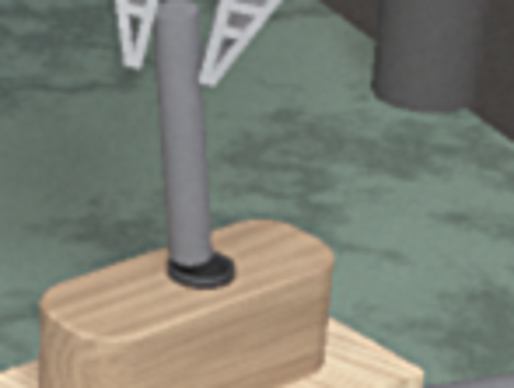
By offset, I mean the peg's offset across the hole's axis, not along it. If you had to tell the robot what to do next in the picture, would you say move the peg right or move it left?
I'd say move it right.

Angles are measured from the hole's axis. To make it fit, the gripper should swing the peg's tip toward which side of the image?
Left

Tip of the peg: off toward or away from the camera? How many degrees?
Away, 5°

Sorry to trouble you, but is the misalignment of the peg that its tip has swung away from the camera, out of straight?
Yes

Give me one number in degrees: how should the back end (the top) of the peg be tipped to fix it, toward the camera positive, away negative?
-5°
